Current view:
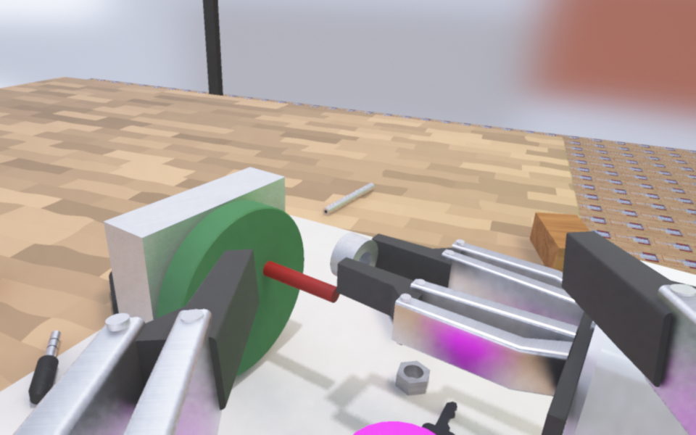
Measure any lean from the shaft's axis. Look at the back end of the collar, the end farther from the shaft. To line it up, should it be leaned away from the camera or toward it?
Away

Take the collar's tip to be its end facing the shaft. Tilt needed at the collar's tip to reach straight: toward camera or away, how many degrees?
Toward, 4°

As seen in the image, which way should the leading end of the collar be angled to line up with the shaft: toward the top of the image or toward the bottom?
bottom

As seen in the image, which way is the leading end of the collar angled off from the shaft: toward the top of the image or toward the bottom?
top

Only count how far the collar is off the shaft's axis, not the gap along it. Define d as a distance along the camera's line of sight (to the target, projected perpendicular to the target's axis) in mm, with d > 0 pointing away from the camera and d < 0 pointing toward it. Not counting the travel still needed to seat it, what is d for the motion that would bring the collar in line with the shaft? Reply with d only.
14

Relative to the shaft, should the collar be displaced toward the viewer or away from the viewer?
Away from the viewer

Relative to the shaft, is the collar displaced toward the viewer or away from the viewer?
Toward the viewer

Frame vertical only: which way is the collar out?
Toward the top
